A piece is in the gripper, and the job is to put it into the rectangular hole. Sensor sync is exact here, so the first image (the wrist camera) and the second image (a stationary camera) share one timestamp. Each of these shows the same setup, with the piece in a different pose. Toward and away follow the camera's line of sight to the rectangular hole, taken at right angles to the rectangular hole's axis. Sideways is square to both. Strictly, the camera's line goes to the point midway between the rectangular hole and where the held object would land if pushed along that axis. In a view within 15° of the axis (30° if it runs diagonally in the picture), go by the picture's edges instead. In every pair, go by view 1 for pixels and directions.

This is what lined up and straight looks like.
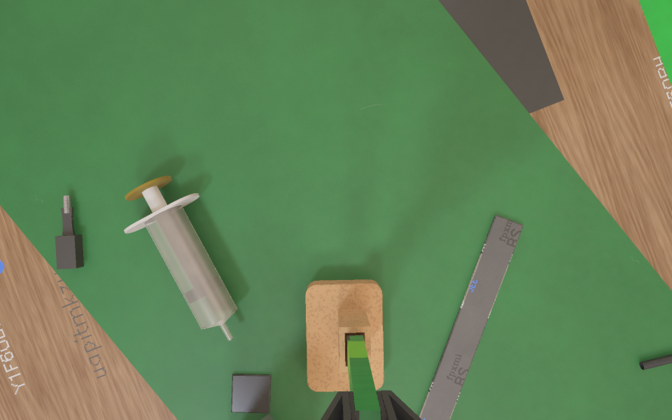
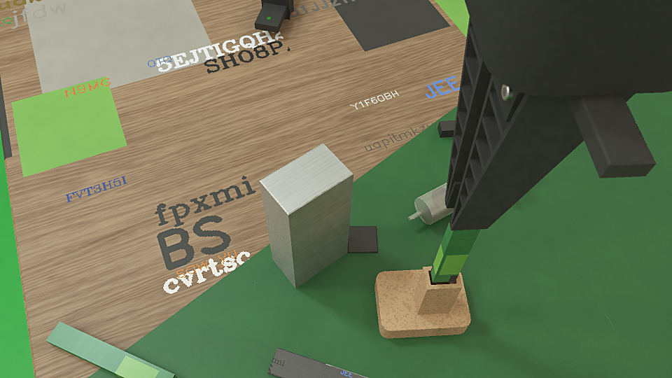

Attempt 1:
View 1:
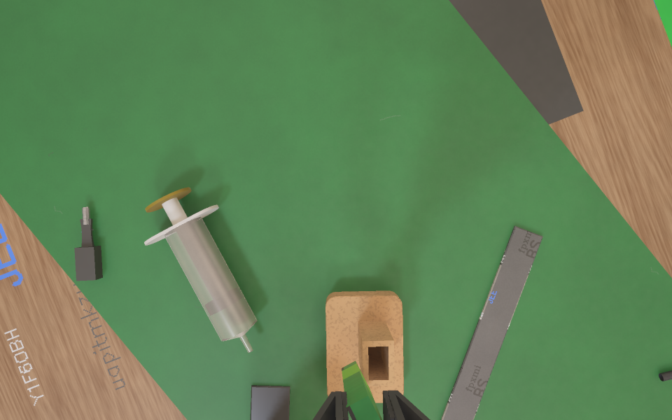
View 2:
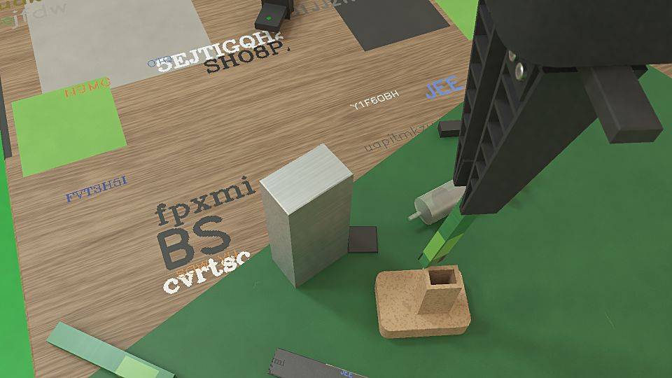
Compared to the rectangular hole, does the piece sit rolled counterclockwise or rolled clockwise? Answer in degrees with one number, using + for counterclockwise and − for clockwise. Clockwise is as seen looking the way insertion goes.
26

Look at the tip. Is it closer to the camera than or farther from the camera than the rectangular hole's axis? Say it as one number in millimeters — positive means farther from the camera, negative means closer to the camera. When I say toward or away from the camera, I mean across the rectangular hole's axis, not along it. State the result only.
4

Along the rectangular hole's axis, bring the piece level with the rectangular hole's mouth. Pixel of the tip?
(355, 376)

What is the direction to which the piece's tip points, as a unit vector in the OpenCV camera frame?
[-0.01, 0.17, 0.99]

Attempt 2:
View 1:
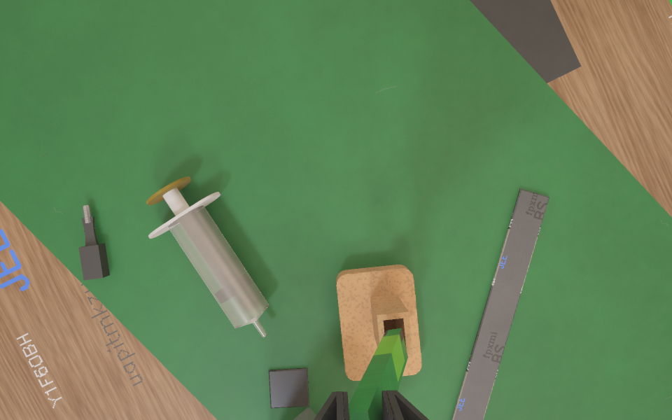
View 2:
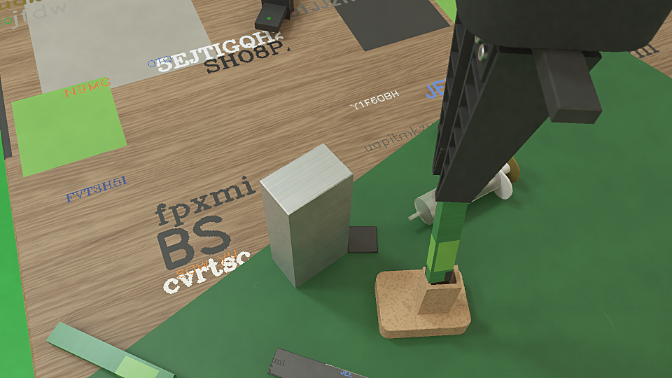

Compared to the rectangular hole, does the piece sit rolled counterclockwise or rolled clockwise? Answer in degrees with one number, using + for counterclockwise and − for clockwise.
7

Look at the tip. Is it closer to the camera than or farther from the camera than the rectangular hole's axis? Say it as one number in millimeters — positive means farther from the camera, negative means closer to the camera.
3

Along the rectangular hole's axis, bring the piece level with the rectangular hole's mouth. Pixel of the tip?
(396, 342)

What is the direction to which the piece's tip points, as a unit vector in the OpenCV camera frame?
[0.24, -0.06, 0.97]

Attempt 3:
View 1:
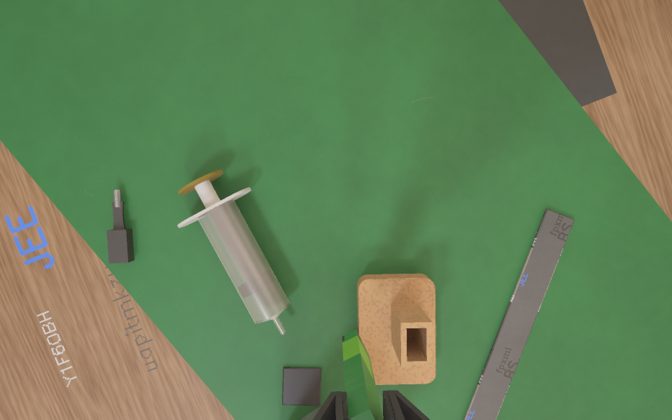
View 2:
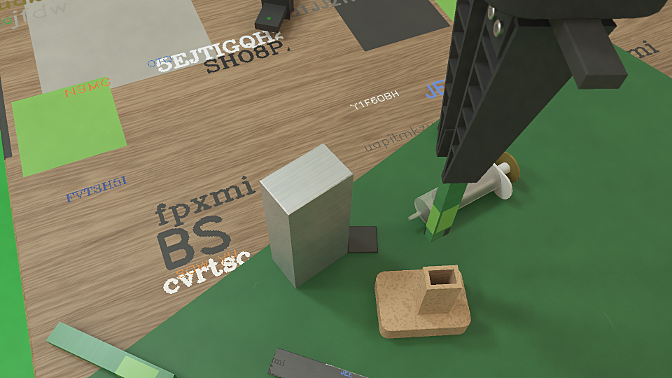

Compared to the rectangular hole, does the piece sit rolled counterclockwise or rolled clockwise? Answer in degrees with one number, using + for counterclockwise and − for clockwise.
25

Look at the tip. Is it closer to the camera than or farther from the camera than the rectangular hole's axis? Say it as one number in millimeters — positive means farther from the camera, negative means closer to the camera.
-9

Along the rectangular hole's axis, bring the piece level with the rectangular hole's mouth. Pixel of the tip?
(355, 344)

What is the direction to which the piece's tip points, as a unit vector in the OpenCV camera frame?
[-0.01, -0.04, 1.00]

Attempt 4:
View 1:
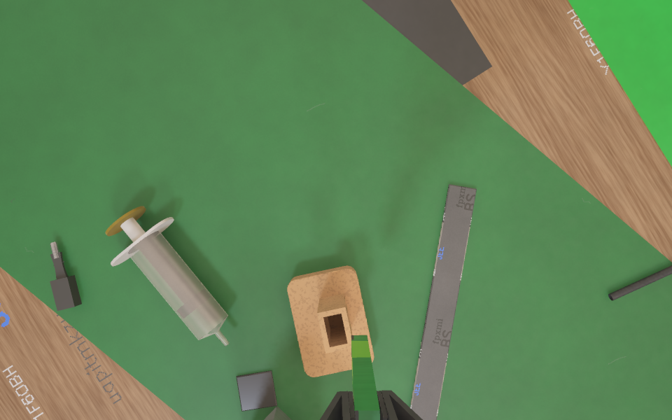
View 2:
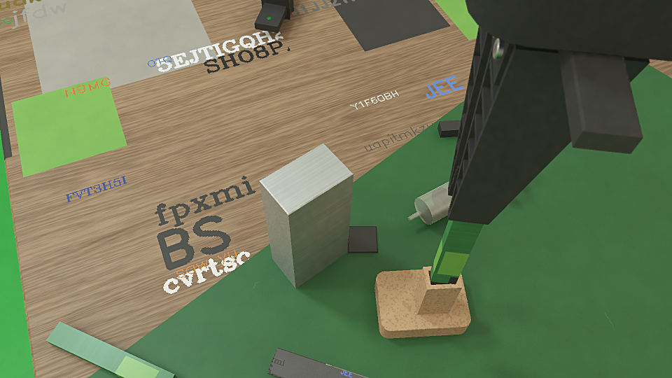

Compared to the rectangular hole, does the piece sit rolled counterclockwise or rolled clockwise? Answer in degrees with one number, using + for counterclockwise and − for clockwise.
-11

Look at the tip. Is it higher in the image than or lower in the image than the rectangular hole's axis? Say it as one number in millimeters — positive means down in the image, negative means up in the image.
3

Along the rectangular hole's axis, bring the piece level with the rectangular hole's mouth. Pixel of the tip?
(357, 337)

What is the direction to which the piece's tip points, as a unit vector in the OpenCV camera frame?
[0.01, -0.01, 1.00]

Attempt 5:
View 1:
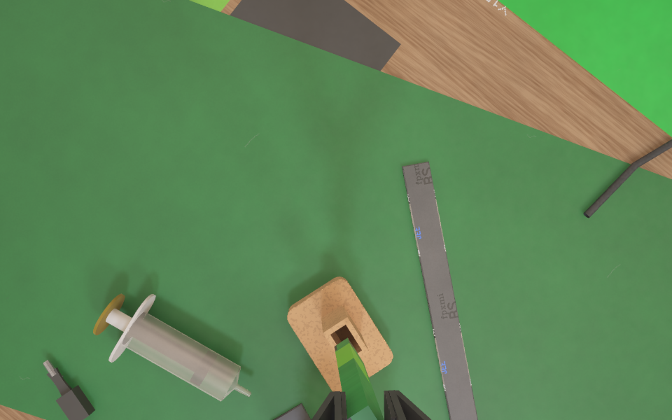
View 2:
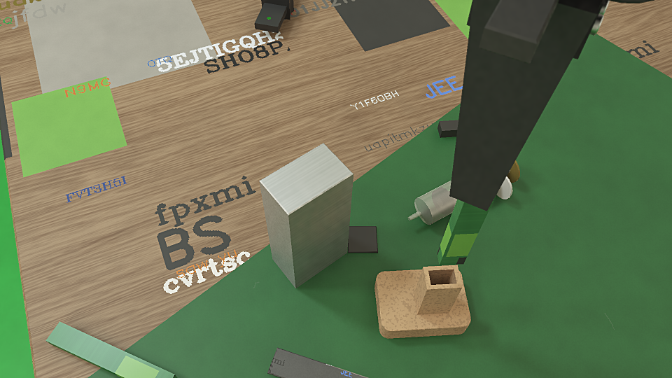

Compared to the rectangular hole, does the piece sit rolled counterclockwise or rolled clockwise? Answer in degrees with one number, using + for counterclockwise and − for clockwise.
0

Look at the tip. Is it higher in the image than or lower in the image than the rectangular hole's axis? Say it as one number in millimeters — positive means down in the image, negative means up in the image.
0

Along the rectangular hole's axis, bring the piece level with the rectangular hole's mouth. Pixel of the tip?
(345, 342)

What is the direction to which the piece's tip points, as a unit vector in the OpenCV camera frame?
[-0.05, 0.02, 1.00]
